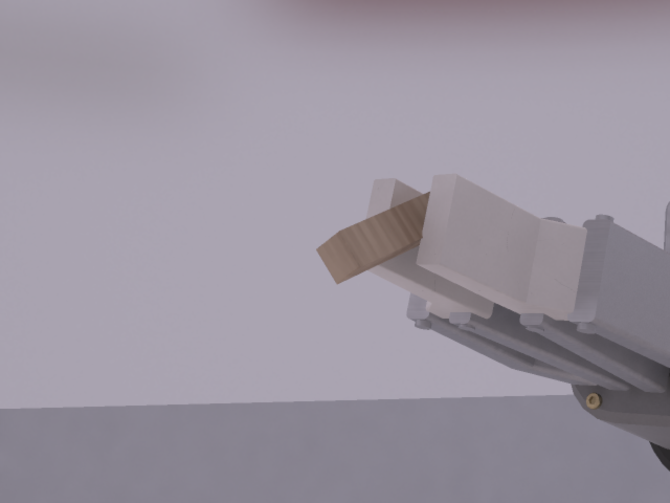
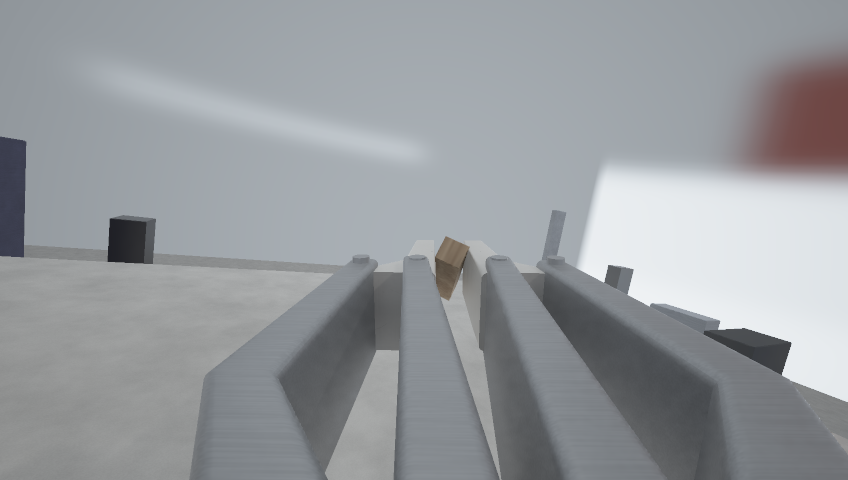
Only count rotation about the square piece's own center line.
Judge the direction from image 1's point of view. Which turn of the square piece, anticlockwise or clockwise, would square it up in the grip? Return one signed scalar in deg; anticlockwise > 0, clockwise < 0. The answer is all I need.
-25.8

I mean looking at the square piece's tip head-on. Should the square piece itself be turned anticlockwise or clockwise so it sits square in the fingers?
clockwise
